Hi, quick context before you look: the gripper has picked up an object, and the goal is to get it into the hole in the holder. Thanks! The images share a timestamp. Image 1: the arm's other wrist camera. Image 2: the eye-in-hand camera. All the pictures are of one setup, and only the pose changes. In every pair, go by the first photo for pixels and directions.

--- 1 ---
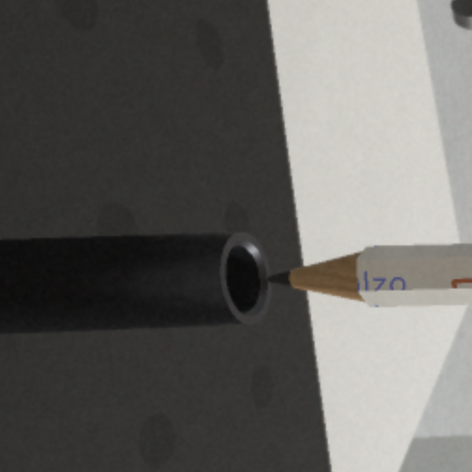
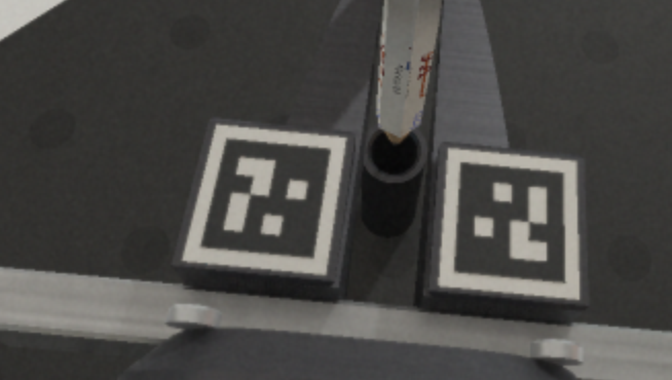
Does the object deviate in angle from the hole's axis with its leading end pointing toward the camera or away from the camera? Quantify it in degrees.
away, 0.2 deg

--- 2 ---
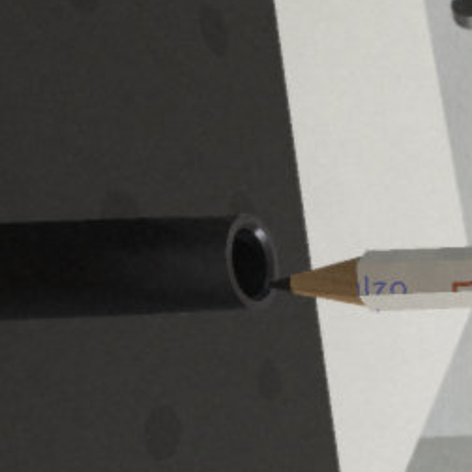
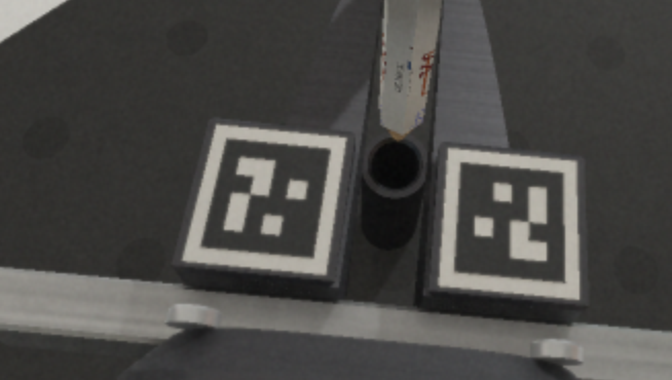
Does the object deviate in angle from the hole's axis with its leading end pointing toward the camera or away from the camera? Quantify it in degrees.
0.0 deg

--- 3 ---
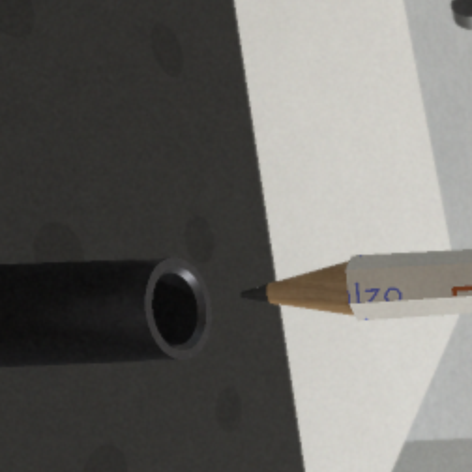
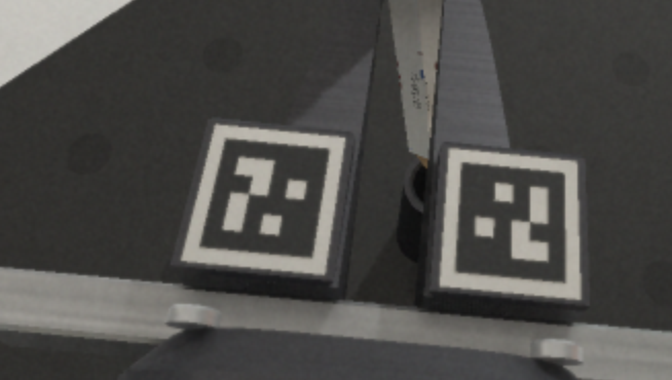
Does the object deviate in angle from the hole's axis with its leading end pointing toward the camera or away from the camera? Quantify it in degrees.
toward, 9.1 deg

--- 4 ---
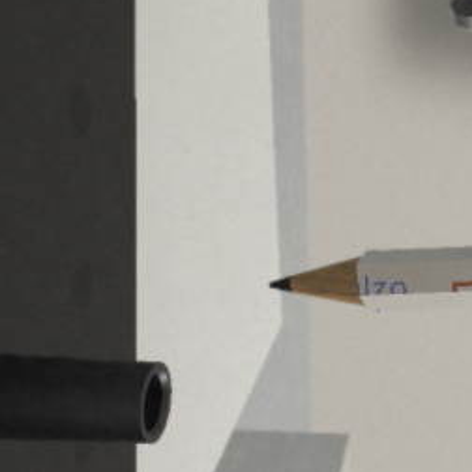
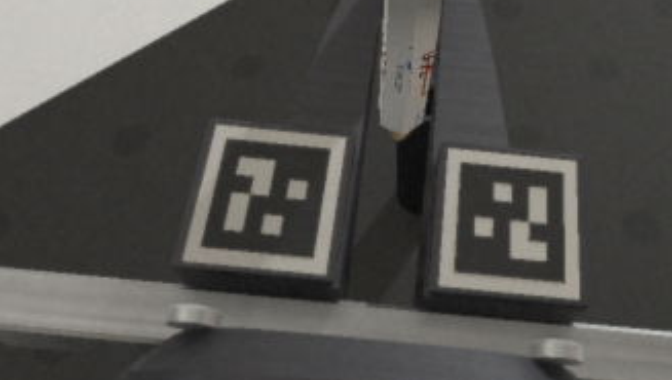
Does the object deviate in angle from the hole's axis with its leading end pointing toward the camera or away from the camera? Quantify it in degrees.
away, 16.2 deg
